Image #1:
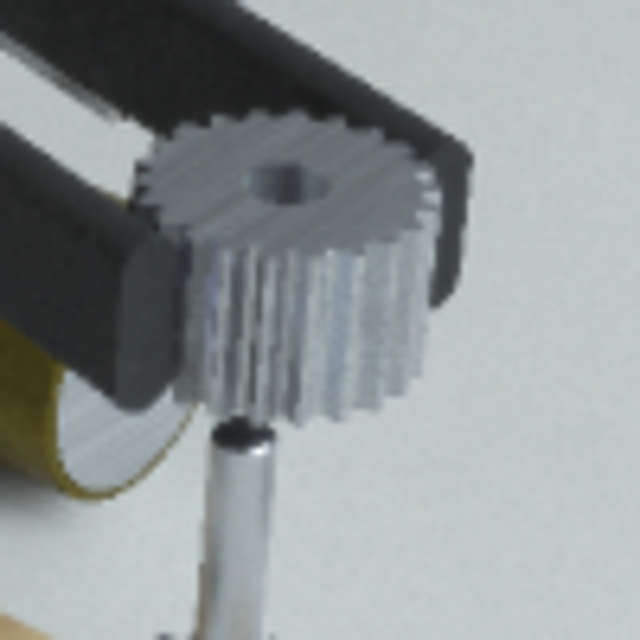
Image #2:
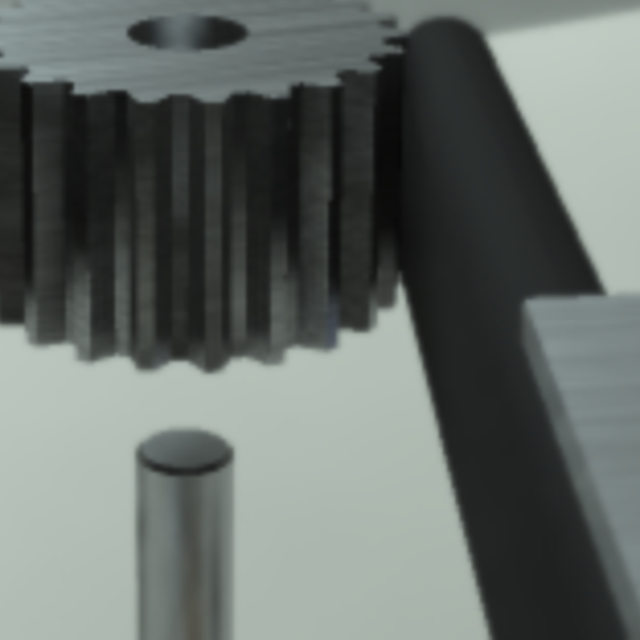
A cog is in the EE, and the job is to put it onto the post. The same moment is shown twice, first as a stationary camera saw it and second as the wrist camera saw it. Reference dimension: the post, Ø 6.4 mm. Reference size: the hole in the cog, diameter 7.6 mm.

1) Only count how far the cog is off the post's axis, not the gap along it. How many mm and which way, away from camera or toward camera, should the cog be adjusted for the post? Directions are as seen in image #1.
2.5 mm away from the camera.

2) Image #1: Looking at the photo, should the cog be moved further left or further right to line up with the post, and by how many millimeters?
Further left, 1.9 mm
